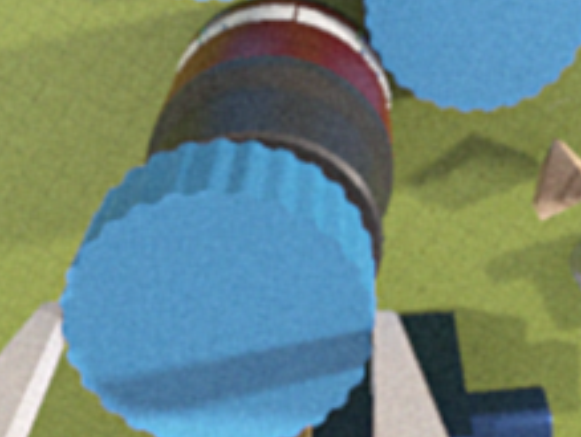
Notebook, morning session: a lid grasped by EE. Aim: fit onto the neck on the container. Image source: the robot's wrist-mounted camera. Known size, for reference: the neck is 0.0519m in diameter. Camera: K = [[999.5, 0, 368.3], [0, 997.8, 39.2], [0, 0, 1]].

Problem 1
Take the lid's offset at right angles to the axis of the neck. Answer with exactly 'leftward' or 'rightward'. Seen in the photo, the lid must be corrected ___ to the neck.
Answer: rightward
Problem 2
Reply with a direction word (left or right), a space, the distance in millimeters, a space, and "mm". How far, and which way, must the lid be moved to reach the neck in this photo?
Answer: right 5 mm
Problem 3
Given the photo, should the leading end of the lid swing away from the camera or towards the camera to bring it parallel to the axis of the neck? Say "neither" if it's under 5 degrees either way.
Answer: neither
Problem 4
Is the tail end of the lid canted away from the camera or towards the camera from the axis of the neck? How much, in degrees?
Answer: 0 degrees
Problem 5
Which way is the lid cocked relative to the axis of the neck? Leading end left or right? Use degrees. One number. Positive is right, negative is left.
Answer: 0
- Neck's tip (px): (258, 245)
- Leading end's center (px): (230, 267)
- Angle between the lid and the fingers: 0 degrees
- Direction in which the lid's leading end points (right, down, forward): [-0.01, -0.36, 0.93]
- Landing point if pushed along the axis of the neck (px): (234, 244)
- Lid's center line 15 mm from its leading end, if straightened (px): (221, 313)
